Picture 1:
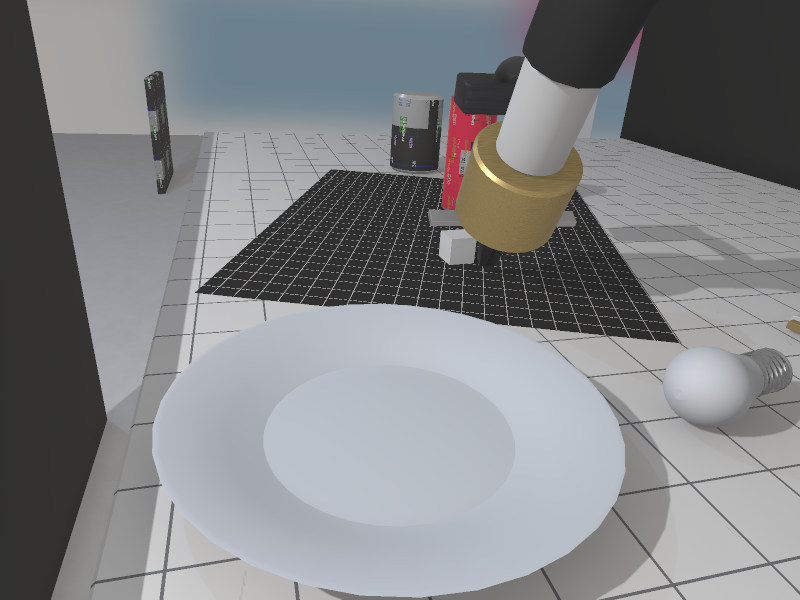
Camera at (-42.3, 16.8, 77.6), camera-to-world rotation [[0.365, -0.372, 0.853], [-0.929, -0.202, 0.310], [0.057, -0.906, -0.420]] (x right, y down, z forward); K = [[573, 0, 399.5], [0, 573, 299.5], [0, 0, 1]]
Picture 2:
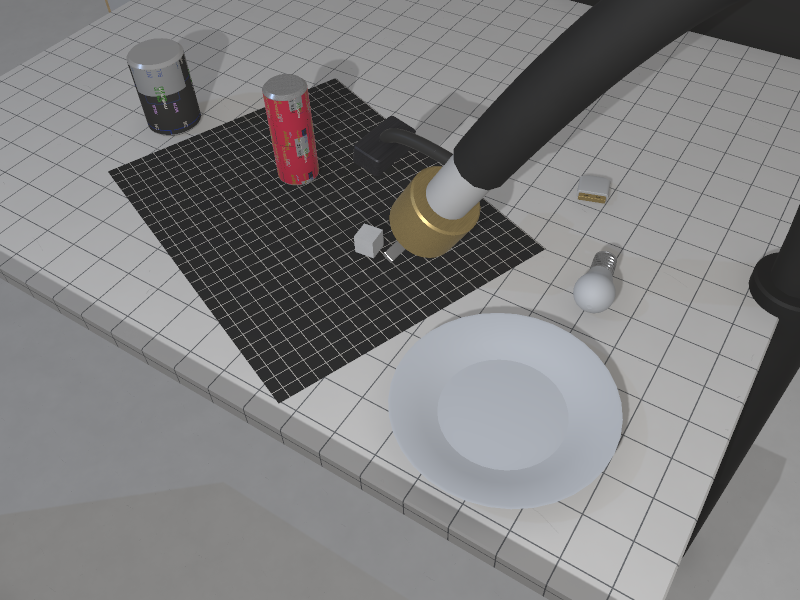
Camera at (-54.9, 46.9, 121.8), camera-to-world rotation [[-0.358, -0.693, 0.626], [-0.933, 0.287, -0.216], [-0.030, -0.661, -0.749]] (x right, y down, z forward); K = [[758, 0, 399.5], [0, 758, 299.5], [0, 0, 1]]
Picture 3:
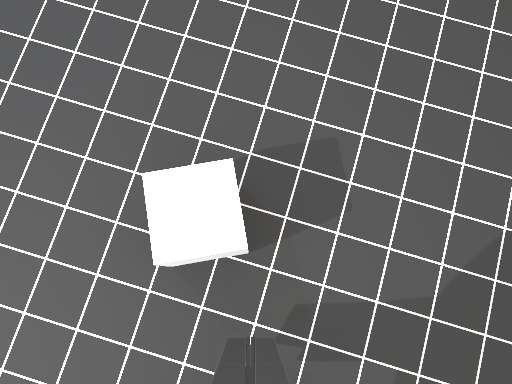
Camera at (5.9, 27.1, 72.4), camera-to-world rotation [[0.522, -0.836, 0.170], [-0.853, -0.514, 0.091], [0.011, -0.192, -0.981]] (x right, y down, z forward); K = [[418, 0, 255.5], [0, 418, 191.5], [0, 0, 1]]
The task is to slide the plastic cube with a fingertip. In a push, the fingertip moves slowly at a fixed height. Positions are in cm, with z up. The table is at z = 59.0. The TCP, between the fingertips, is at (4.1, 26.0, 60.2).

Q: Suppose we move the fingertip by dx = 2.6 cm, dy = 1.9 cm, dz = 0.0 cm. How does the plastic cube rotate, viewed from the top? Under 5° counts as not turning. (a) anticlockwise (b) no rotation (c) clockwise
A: a

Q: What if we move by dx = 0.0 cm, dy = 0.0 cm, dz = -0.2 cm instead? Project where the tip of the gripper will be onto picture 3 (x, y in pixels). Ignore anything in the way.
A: (250, 349)

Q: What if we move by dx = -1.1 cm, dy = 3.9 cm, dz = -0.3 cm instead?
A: (117, 308)
